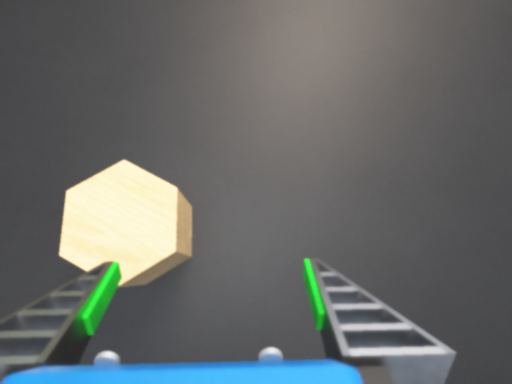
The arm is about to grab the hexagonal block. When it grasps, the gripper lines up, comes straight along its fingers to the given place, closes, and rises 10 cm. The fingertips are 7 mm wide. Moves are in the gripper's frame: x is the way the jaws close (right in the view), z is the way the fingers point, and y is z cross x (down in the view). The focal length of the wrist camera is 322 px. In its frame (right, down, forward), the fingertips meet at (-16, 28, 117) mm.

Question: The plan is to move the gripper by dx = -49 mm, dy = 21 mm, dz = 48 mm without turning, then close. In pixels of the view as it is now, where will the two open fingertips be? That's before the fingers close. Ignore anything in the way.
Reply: (64, 243) and (192, 241)

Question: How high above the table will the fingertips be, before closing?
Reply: 23 mm

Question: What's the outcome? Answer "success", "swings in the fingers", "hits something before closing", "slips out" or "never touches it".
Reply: success

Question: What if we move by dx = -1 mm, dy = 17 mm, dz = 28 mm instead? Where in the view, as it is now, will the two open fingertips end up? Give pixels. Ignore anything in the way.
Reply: (145, 259) and (288, 257)

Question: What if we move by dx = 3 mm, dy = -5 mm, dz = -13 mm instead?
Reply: (114, 284) and (321, 281)
